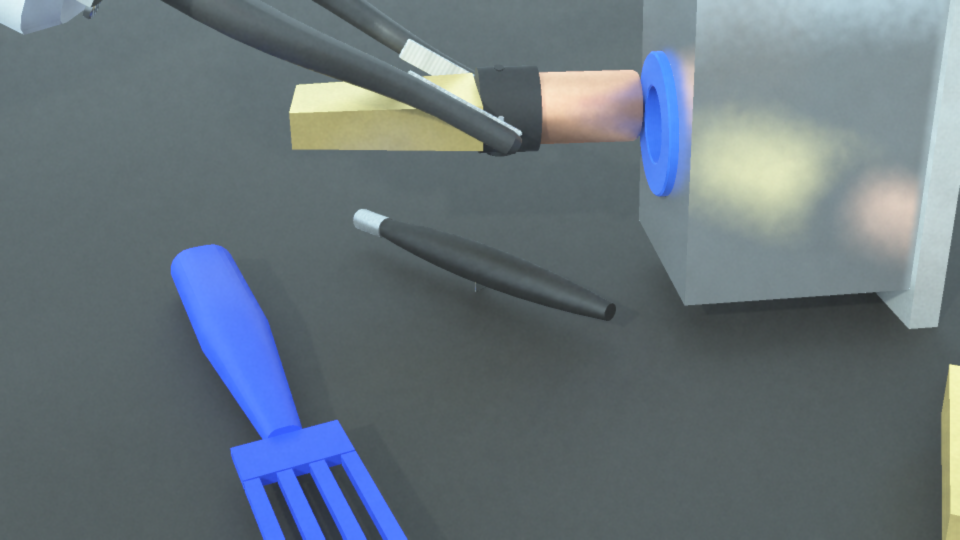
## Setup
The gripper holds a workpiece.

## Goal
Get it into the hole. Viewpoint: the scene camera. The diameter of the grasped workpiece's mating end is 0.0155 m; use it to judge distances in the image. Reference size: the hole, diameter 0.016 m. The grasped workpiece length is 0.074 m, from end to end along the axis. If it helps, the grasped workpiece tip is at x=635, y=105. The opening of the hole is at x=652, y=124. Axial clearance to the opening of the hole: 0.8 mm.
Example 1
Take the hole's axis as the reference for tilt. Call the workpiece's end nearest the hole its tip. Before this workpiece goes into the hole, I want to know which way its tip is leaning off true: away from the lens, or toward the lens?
Away from the lens
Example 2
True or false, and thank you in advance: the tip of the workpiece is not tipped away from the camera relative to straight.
False
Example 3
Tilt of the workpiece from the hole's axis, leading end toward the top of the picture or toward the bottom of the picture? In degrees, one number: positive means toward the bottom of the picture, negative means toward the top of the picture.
1.8
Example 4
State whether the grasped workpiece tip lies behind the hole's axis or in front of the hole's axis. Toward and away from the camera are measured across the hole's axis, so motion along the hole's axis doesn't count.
behind
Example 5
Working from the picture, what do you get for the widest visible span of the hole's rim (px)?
77
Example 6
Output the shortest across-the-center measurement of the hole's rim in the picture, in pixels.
16
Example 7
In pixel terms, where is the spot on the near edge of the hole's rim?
x=661, y=124
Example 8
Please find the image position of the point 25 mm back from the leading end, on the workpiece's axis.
x=522, y=108
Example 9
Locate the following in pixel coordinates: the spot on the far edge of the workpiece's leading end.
x=627, y=106
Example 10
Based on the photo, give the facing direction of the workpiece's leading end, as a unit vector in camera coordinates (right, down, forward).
[1.00, -0.04, 0.08]
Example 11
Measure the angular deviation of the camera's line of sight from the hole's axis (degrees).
78.0
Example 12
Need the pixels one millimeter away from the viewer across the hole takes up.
1.0
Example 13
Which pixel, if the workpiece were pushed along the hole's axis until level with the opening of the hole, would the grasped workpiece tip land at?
x=638, y=105
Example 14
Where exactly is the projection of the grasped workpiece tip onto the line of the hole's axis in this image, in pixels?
x=649, y=125
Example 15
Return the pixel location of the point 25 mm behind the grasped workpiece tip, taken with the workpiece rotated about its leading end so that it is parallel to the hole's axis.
x=522, y=112
